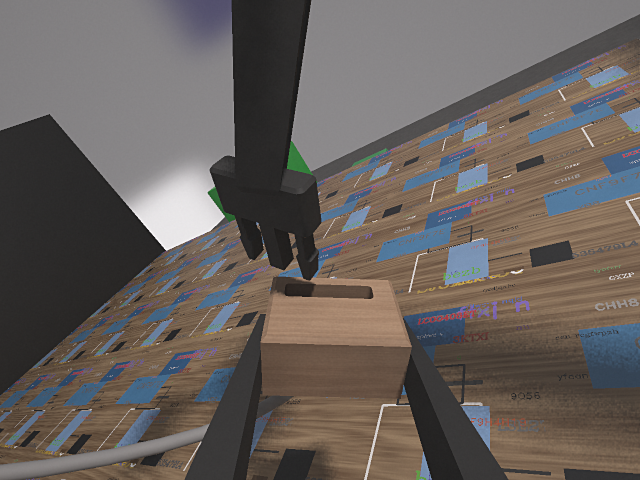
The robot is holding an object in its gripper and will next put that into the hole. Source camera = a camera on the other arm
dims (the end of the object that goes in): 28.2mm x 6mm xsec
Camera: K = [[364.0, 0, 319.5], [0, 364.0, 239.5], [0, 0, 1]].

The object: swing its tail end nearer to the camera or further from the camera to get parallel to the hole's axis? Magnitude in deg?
Further, 15 degrees

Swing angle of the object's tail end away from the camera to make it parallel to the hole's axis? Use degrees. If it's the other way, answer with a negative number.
+15

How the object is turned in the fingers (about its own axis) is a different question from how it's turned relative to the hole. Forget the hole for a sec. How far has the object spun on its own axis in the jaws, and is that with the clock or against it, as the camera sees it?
33 degrees with the clock

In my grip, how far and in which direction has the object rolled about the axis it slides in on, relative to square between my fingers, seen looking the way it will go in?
33° clockwise

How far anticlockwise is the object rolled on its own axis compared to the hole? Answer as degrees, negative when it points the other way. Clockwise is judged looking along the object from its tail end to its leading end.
-30

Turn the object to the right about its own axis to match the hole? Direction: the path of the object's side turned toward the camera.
Yes

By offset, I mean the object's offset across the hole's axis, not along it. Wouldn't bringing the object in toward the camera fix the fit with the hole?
Yes

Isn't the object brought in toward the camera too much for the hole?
No

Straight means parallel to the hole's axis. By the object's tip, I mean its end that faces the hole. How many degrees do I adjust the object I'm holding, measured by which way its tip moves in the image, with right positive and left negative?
-9°

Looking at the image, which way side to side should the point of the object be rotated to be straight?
Left
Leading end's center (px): x=282, y=263
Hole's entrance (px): x=328, y=290
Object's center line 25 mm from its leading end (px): x=268, y=204
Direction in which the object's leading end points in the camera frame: [0.10, 0.73, 0.67]
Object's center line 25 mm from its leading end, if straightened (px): x=282, y=193
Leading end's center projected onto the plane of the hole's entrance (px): x=282, y=279
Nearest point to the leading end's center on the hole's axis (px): x=330, y=273
